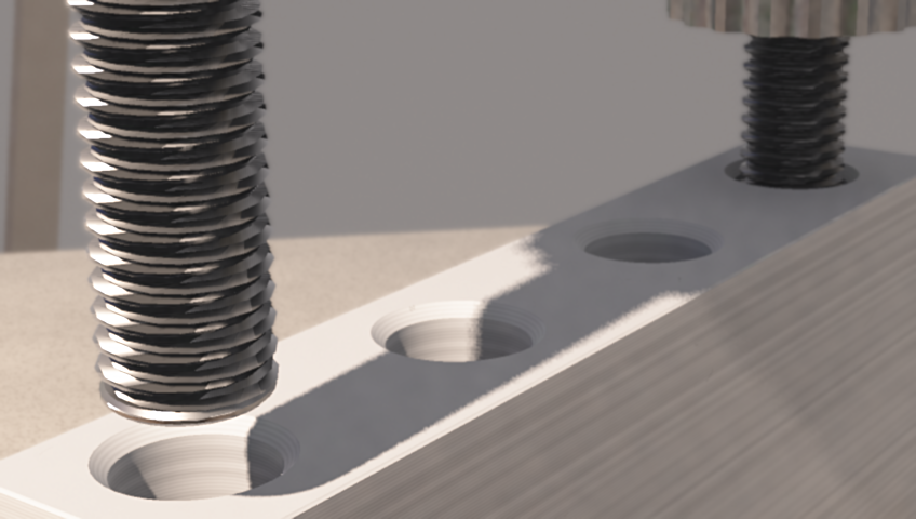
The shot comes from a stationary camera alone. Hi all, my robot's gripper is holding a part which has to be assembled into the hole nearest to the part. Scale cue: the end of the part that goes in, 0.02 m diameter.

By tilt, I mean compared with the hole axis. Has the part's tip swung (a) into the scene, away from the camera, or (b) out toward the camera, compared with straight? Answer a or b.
a
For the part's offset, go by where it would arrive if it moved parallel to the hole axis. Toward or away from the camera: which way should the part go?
Away from the camera
